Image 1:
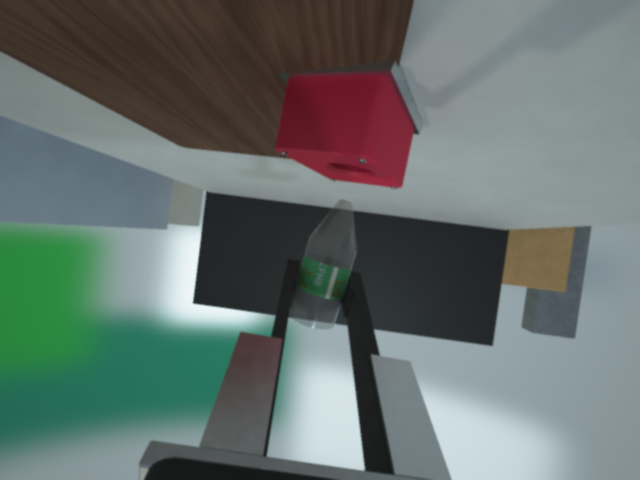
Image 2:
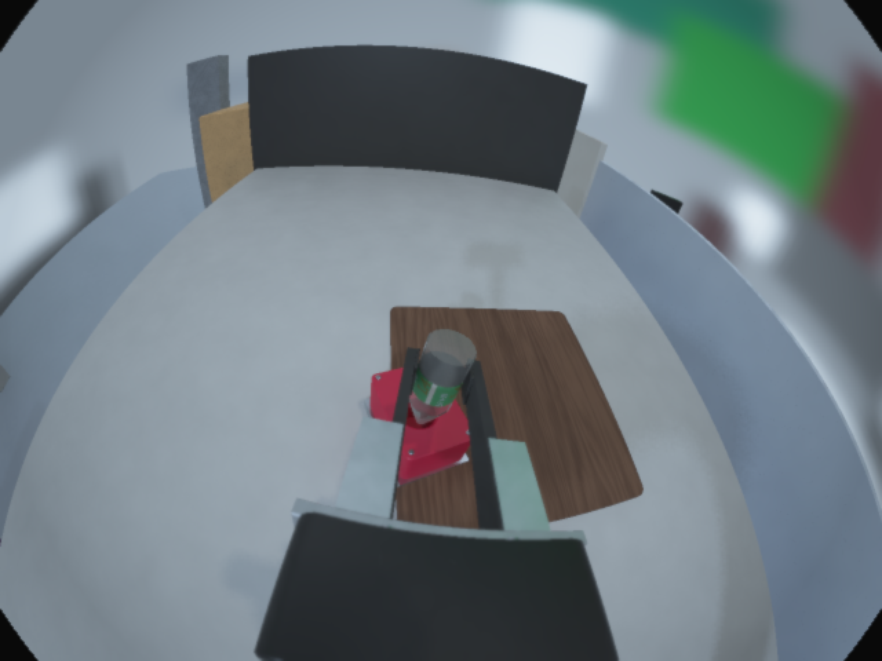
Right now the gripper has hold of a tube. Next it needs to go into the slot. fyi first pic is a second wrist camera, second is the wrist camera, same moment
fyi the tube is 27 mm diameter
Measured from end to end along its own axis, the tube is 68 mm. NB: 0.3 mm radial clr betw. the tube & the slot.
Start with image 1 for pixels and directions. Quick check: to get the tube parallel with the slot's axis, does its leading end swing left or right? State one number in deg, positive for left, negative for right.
5
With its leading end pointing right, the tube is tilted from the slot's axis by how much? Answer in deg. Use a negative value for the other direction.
5
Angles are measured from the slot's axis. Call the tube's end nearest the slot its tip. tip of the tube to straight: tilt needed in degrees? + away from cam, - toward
+3°
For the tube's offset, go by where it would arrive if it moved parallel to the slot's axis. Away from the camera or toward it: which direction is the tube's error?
Toward the camera.
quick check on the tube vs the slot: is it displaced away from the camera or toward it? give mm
toward the camera, 19.6 mm
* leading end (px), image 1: (346, 201)
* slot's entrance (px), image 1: (349, 170)
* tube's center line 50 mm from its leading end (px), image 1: (320, 287)
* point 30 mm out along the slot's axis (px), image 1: (339, 219)
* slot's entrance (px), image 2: (418, 411)
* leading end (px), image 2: (420, 420)
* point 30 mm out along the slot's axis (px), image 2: (424, 388)
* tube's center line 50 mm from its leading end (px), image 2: (442, 370)
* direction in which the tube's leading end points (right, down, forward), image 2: [-0.28, 0.75, 0.60]
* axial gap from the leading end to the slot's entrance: 20.2 mm
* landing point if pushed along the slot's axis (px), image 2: (416, 434)
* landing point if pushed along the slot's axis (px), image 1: (353, 164)
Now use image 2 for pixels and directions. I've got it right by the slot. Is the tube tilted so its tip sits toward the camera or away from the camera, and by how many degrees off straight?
Tip toward the camera, 4°
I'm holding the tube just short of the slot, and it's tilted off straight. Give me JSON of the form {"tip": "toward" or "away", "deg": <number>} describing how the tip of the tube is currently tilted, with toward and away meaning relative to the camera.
{"tip": "toward", "deg": 4}
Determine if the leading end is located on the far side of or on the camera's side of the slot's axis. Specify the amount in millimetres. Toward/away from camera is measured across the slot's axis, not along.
camera's side, 19.5 mm
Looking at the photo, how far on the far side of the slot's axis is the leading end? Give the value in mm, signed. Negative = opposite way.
-19.5
